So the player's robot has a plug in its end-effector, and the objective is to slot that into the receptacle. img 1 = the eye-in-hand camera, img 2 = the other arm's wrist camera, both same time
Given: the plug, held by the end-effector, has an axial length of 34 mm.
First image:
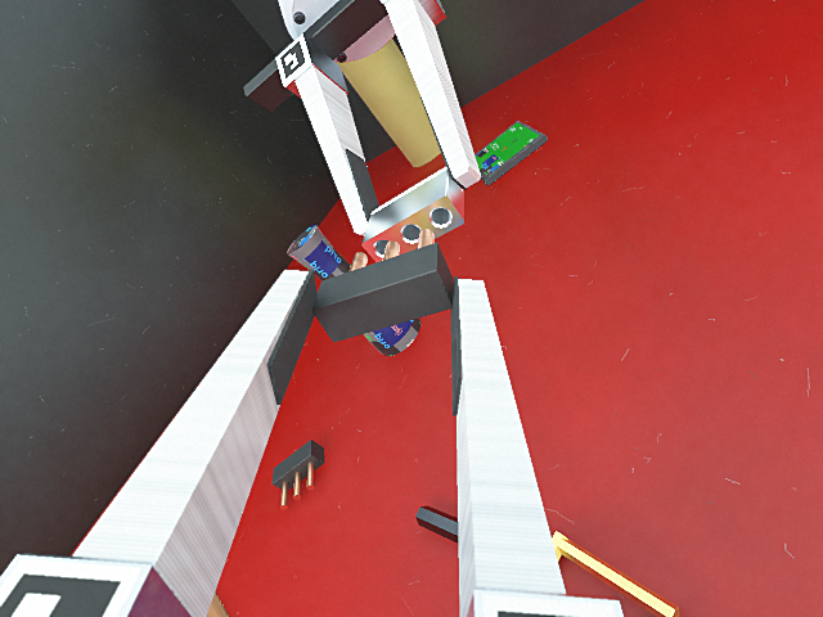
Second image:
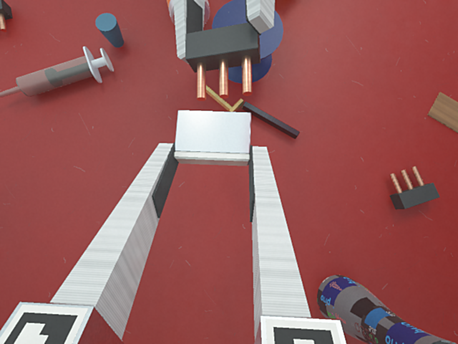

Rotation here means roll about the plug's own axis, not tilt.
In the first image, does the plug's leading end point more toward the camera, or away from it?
away
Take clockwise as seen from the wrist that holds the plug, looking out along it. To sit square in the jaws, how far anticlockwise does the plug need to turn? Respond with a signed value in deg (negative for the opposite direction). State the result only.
-24
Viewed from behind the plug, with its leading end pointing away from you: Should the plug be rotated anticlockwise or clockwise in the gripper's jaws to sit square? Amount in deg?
24 deg clockwise
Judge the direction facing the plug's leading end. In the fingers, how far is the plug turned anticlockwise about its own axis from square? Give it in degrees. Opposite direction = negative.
-24
